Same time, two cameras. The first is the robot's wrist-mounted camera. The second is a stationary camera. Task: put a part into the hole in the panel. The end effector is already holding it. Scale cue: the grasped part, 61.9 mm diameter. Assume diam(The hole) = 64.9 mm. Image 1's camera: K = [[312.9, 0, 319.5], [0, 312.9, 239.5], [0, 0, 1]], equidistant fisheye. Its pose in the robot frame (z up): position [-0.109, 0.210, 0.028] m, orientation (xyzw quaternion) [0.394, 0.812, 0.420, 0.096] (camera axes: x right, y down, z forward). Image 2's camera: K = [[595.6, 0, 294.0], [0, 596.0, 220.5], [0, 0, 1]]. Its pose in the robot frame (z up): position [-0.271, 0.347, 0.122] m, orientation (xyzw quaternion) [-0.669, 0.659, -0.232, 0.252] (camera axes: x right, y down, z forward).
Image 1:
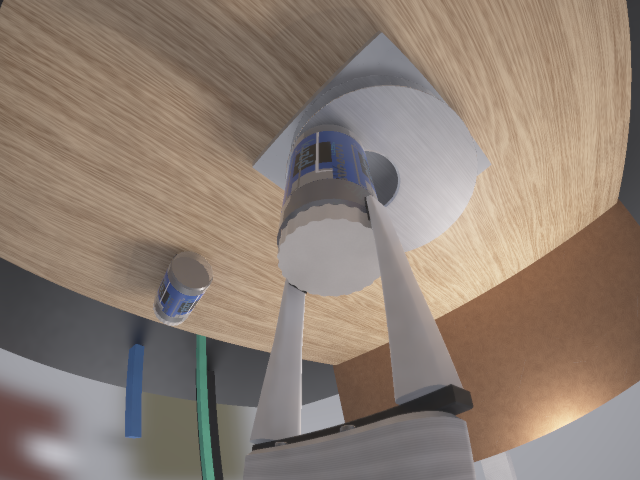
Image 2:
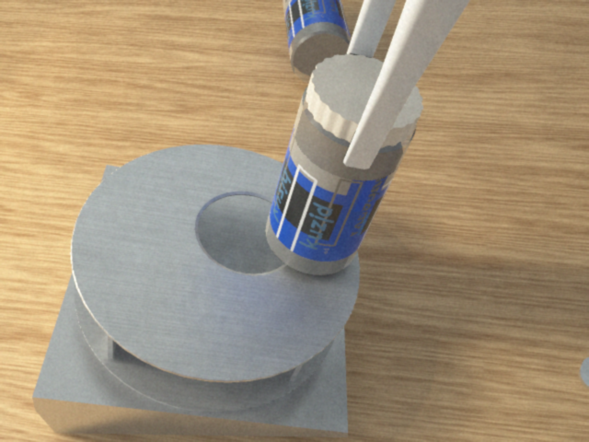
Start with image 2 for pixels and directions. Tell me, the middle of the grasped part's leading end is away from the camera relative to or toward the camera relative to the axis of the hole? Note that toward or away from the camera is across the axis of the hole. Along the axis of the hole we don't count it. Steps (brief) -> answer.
Image 2: leading end at (311, 237), hole at (248, 231)
Image 1: leading end at (328, 157), hole at (362, 184)
Let g be the gap along the axis, d the offset away from image 2's camera, and s the offset to the right in image 2
s ≈ 40.3 mm
In image 2 it looks 7.1 mm out along the axis: 0.63 g + 0.77 d - 0.06 s = 7.1
In image 1 it looks -24.1 mm across the axis (right is positive): -0.93 d - 0.35 s = -24.1
Solving: g = 2.0 mm, d = 10.7 mm
Final answer: Away
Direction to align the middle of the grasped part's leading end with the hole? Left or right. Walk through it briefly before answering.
Leading end at (311, 237), hole at (248, 231)
Gap along the axis ≈ 2.5 mm
Pushed straight in, it lands at (310, 240)
Its miss has a component of 61.5 px right
Scale that way ≈ 1.53 px/mm
Offset = 61.5 / 1.53 = 40.2 mm
Final answer: Left
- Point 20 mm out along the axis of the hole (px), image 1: (365, 196)
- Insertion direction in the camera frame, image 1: [0.01, -0.65, 0.76]
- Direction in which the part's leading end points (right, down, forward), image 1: [0.00, -0.66, 0.75]
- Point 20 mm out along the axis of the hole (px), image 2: (253, 211)
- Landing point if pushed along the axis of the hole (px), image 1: (328, 156)
